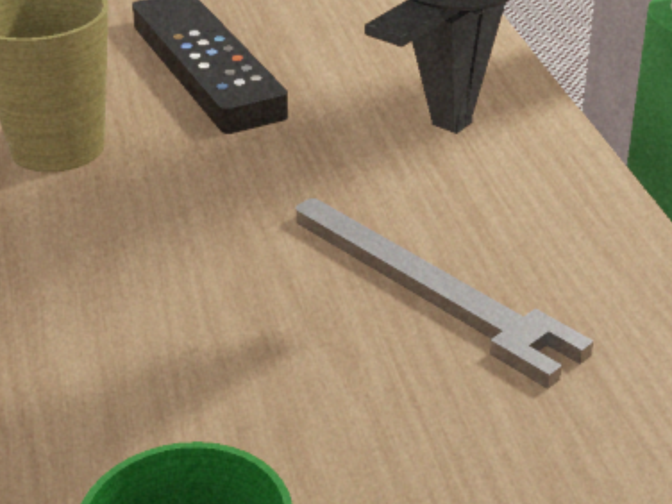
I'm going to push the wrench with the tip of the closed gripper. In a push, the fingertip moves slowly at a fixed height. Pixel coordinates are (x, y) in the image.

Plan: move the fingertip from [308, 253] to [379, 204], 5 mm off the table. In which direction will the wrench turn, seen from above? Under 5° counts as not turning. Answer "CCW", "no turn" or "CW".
CW
